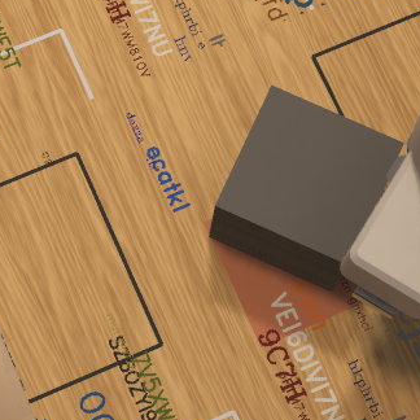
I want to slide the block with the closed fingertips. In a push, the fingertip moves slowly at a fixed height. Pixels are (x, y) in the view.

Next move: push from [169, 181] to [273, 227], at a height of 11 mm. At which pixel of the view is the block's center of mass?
[302, 192]

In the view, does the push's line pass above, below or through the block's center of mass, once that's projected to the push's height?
Below it

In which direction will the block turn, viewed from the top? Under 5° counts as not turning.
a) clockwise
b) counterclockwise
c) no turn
b
